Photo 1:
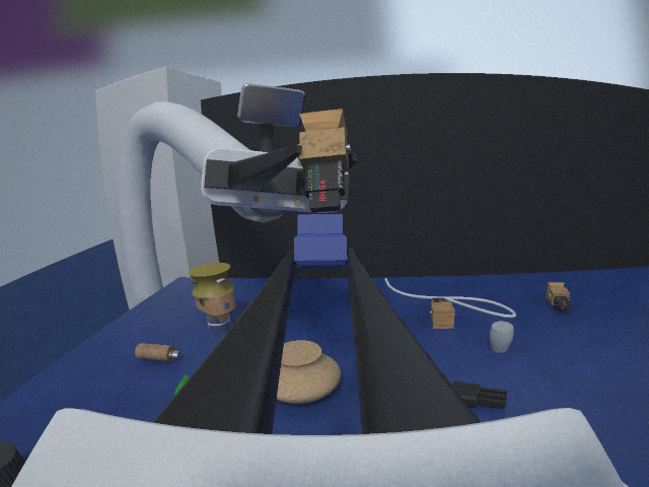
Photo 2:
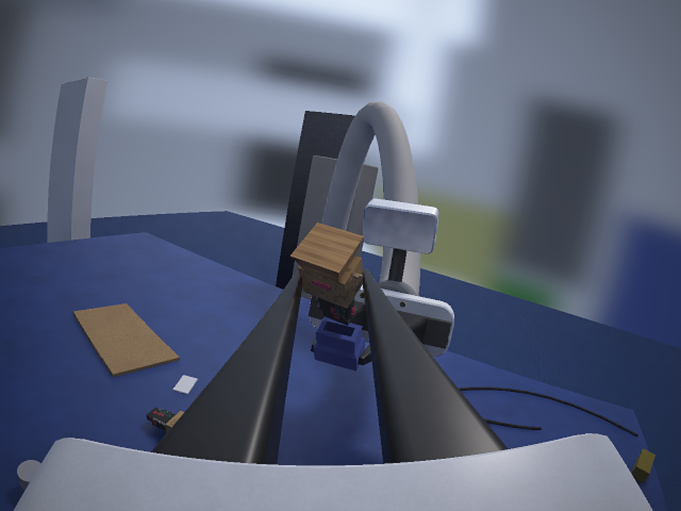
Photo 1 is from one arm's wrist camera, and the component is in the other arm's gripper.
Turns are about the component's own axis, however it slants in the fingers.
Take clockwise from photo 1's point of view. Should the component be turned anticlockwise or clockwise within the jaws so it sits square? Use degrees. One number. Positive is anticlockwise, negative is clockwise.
-29
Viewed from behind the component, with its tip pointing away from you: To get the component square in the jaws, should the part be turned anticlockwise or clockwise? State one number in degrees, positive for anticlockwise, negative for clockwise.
29
